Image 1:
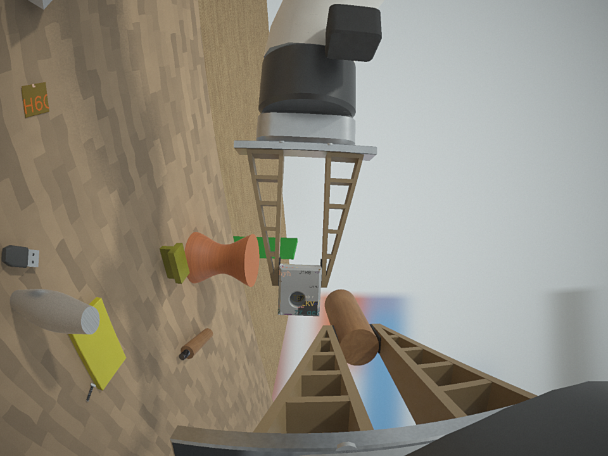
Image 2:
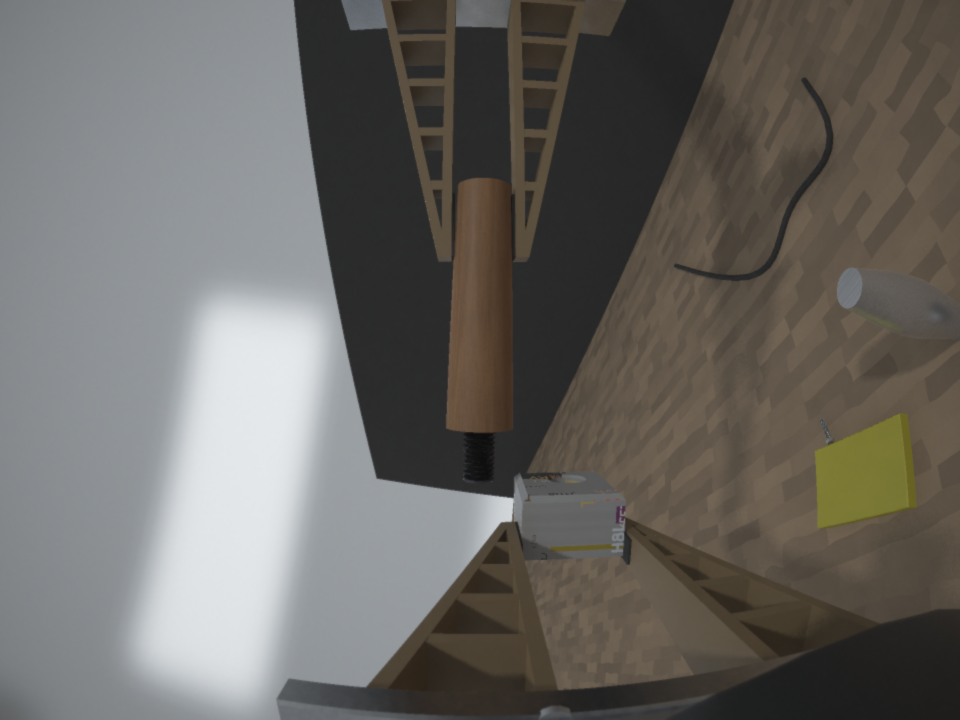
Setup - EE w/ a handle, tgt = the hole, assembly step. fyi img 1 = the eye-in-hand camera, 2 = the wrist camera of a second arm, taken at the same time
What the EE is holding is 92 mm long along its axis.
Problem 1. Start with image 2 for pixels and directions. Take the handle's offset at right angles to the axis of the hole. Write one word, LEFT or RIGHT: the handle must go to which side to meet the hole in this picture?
RIGHT
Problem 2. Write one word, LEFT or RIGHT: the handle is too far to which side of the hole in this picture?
LEFT
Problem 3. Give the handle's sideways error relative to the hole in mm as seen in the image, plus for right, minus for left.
-27.6 mm
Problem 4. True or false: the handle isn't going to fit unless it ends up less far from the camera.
False
